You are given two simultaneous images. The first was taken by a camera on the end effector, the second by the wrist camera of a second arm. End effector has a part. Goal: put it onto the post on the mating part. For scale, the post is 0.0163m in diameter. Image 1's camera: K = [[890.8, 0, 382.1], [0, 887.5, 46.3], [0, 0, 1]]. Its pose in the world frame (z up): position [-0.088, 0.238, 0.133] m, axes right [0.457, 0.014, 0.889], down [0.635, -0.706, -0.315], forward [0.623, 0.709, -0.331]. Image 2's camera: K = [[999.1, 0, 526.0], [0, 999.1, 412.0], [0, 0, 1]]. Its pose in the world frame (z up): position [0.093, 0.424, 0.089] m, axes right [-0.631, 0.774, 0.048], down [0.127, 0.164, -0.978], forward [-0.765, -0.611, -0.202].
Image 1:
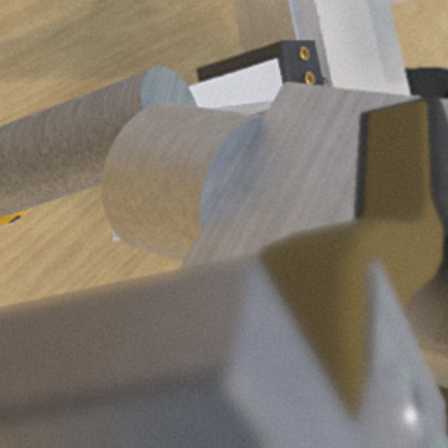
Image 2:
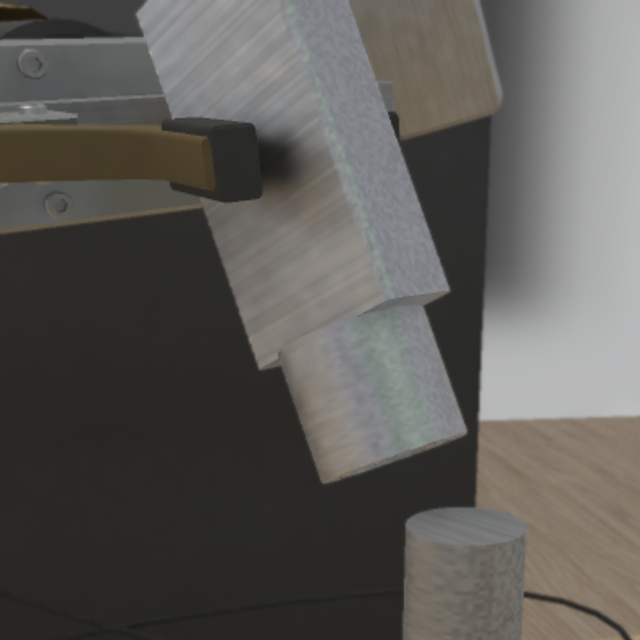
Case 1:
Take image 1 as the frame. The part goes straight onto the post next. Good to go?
Not yet. Swing the part's rear end 20 degrees up in the image and 17 degrees away from the camera, pivoting on its leading end. Move the part 0.0093 m up in the image and 0.0161 m away from the camera. Then push it straight on.
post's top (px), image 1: (172, 111)
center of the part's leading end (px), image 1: (160, 175)
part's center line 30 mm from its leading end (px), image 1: (314, 207)
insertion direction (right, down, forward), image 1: [-0.89, 0.31, 0.33]
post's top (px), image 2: (466, 525)
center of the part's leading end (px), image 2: (395, 458)
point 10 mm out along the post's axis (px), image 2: (469, 453)
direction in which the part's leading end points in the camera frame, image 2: [0.33, 0.94, -0.03]
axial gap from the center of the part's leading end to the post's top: 0.0049 m
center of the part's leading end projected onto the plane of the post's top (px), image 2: (395, 490)
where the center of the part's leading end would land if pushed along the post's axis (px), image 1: (135, 184)
